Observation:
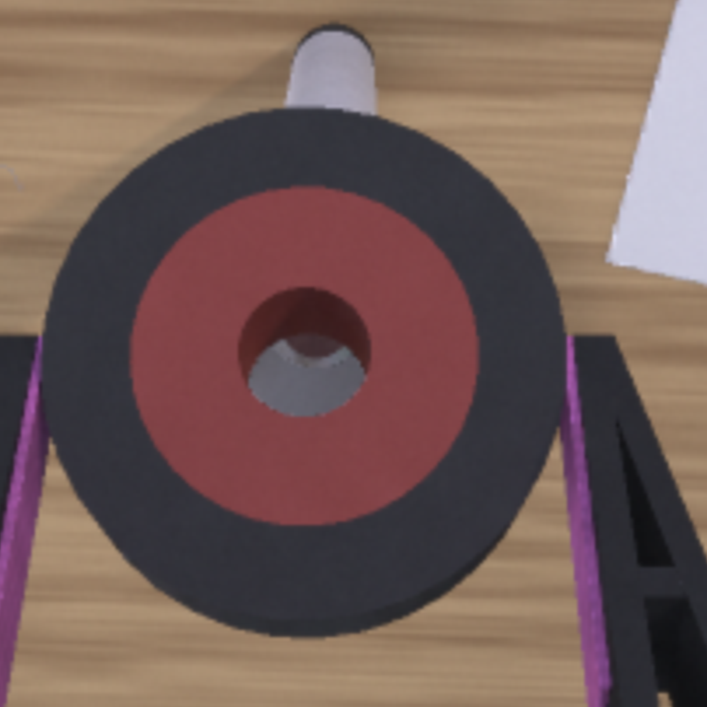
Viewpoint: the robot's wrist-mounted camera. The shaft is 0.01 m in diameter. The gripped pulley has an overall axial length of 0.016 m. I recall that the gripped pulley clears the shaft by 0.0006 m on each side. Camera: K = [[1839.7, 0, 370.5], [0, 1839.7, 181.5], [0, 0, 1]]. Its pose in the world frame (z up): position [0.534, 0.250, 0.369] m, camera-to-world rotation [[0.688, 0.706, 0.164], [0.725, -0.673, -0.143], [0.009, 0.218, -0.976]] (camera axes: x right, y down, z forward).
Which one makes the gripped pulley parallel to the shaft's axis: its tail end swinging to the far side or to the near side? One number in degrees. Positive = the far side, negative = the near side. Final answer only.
32
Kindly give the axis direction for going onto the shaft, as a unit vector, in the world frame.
[0.00, 0.00, -1.00]
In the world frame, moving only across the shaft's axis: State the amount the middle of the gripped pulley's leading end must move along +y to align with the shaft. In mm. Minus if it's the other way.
2
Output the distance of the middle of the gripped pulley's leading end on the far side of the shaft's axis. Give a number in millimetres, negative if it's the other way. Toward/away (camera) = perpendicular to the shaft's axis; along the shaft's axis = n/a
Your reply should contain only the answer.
3
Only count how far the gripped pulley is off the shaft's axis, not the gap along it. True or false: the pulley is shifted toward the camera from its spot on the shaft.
False
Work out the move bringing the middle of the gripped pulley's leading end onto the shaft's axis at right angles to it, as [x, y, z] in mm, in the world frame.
[-1.7, 2.4, 0.0]
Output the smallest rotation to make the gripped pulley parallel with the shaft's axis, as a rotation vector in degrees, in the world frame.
[22, 23, 0]
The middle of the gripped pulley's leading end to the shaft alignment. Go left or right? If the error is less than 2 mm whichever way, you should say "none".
none
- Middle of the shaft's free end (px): x=316, y=324
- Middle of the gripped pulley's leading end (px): x=307, y=393
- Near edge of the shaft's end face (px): x=318, y=290
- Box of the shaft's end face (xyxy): [281, 290, 351, 358]
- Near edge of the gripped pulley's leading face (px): x=328, y=168
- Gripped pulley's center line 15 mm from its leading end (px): x=304, y=353
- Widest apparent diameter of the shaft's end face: 71 px
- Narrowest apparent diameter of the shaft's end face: 67 px
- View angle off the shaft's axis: 17°
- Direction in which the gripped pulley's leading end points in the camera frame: [-0.02, 0.33, 0.94]
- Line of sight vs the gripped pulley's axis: 13°
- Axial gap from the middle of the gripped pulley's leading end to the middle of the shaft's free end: 12 mm
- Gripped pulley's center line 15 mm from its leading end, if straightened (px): x=303, y=451
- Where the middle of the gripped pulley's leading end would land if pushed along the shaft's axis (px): x=310, y=351
